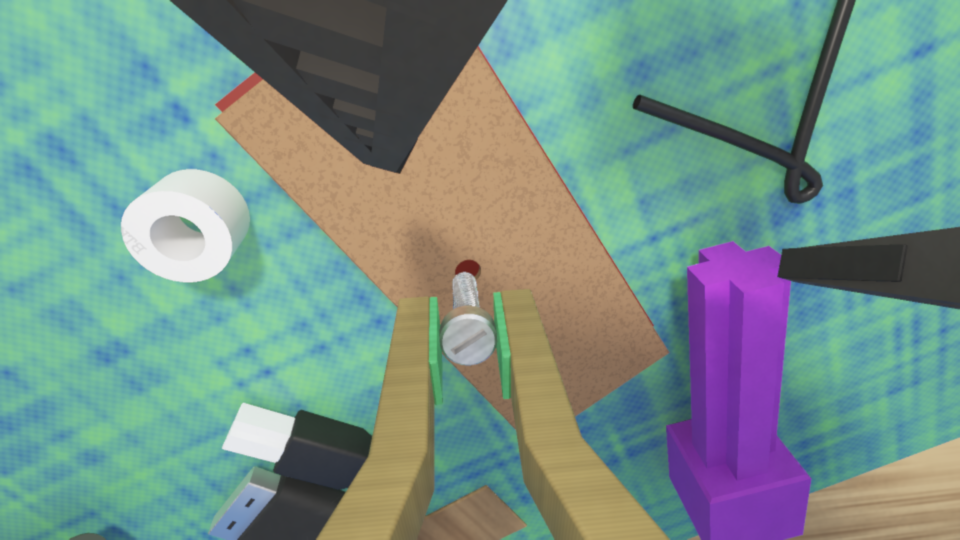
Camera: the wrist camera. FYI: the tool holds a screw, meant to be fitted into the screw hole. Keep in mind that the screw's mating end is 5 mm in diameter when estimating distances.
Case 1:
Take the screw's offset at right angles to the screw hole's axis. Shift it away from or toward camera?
Away
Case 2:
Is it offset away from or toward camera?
Toward
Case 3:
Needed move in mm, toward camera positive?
-1.7 mm
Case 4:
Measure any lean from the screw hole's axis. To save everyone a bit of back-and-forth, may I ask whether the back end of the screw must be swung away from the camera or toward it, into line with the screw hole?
Away
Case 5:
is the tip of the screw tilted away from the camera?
yes
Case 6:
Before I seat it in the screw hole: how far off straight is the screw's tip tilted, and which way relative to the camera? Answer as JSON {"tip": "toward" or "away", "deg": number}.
{"tip": "away", "deg": 6}
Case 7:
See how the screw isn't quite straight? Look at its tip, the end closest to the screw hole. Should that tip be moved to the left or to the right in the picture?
Left
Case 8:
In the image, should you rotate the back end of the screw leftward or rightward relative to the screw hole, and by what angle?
Rightward, 6°
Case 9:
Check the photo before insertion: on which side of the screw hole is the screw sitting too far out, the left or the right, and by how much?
The left, 1.6 mm
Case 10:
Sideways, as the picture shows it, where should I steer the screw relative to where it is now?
Further right
